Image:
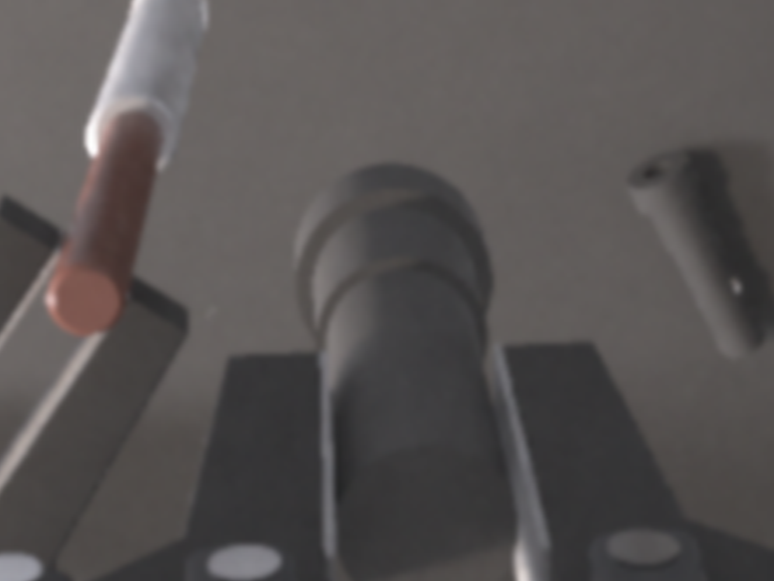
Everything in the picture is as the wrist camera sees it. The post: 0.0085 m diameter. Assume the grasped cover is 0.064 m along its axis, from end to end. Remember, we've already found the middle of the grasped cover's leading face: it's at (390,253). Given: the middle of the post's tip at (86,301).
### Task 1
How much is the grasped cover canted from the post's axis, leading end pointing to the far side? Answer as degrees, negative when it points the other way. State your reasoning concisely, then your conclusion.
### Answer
If it were straight, the grasped cover would be seen about 19° from end-on
It's seen about 19° from end-on
Its back end leans 19 - 19 = 0°
Answer: 0
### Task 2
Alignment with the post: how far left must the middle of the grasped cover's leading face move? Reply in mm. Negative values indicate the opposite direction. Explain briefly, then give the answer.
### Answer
Leading end at (390,253), post at (86,301)
Gap along the axis ≈ 6.1 mm
Pushed straight on, it lands at (388,234)
Its miss has a component of 294.4 px right
Scale that way ≈ 9.29 px/mm
Offset = 294.4 / 9.29 = 31.7 mm
Answer: 31.7
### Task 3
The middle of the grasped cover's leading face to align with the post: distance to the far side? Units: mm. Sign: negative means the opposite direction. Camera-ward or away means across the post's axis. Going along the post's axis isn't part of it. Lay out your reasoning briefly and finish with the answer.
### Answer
Leading end at (390,253), post at (86,301)
Gap along the axis ≈ 6.1 mm
Pushed straight on, it lands at (388,234)
Its miss has a component of 92.2 px to the near side
Scale that way ≈ 8.83 px/mm
Offset = 92.2 / 8.83 = 10.4 mm
Answer: 10.4
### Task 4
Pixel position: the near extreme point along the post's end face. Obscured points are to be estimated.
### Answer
(88,270)
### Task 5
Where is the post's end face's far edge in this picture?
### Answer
(83,331)
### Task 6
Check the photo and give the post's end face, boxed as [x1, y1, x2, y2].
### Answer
[53, 270, 118, 331]
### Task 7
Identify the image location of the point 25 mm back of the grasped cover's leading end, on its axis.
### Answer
(401,341)
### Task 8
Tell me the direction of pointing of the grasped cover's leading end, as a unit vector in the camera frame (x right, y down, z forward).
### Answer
[-0.03, -0.21, 0.98]
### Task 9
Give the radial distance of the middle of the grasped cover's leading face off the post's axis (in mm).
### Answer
33.4
